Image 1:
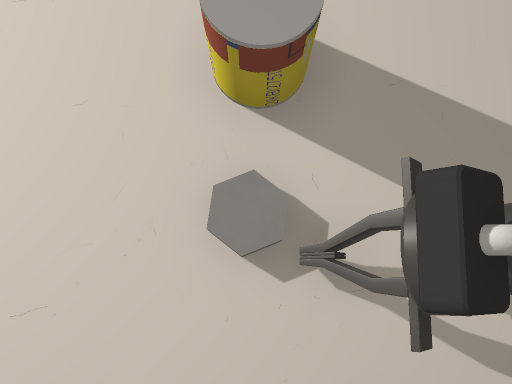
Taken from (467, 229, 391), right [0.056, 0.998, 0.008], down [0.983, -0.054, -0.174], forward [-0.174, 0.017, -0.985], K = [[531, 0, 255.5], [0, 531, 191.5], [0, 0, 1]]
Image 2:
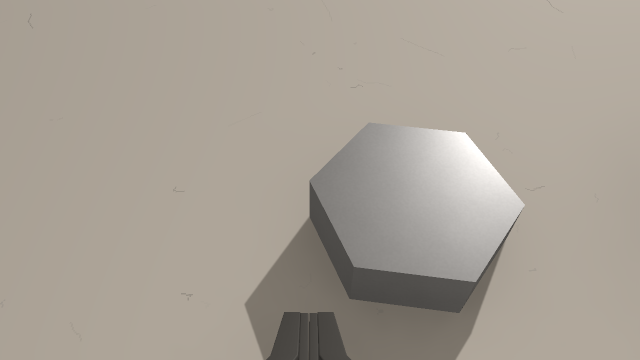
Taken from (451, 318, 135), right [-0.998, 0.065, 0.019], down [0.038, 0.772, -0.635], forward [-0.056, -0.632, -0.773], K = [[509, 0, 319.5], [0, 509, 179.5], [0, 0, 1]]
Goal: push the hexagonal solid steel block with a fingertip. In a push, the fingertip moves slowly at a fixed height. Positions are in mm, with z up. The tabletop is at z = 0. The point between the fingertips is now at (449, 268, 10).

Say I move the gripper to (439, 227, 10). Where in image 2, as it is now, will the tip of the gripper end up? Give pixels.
(333, 209)

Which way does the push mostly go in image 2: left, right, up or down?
up

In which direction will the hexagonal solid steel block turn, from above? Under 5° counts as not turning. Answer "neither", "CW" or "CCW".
CW
